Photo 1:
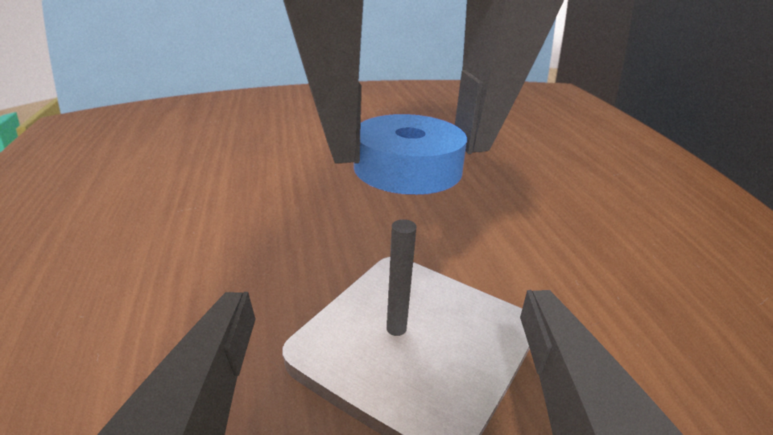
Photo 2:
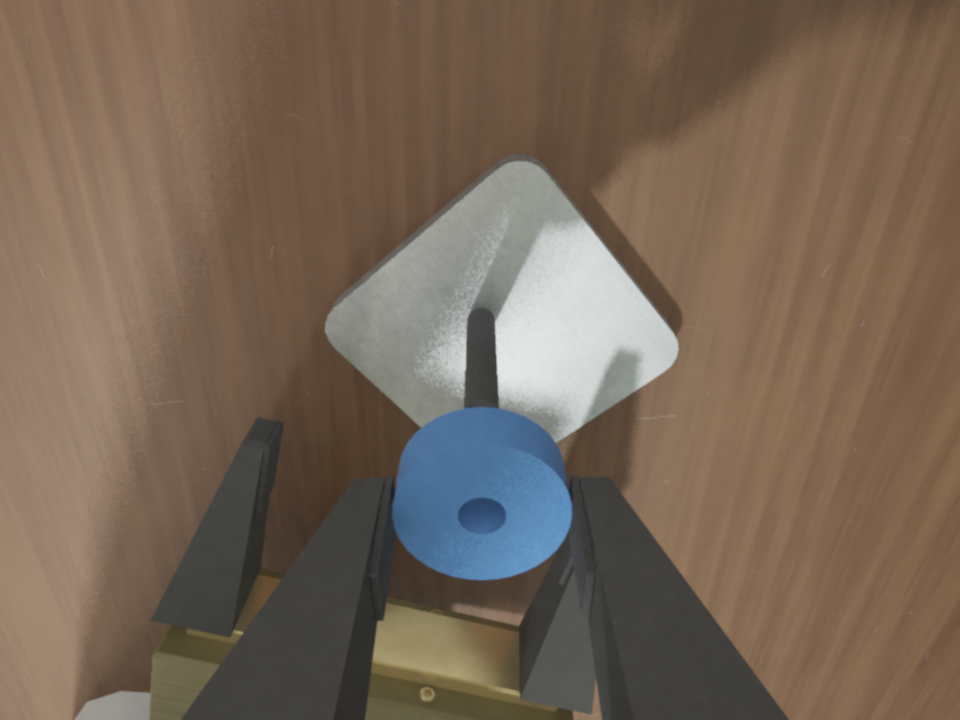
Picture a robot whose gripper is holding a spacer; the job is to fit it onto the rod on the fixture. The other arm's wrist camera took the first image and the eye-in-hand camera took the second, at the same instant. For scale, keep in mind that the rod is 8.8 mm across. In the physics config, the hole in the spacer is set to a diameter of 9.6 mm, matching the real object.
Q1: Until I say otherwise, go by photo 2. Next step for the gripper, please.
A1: It's lined up and straight, so push it straight on.
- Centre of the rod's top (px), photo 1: [404, 226]
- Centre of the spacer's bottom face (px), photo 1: [408, 168]
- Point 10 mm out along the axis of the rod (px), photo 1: [405, 201]
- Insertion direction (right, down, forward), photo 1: [-0.04, 0.84, 0.54]
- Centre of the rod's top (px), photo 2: [481, 415]
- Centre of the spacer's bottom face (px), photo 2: [481, 475]
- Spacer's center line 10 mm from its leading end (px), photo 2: [481, 507]
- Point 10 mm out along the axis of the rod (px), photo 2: [481, 439]
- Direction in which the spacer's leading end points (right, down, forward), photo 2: [0.00, -0.49, 0.87]
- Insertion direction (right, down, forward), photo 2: [0.00, -0.49, 0.87]
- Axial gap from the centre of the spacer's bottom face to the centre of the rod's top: 22.7 mm
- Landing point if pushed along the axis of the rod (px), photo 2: [481, 415]
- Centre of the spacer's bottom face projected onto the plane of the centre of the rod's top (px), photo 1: [404, 226]
